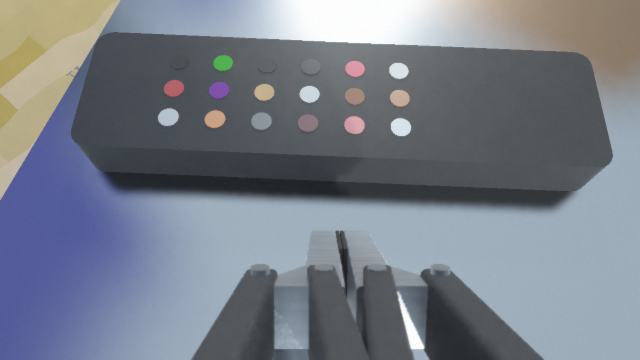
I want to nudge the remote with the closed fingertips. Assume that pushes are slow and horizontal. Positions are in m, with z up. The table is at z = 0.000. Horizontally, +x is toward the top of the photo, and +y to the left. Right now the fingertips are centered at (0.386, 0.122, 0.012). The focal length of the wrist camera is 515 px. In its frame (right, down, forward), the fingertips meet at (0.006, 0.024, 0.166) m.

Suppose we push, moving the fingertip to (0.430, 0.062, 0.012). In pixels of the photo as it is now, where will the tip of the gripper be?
(501, 136)

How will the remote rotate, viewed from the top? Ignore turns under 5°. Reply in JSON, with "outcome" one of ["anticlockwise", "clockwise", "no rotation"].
{"outcome": "anticlockwise"}
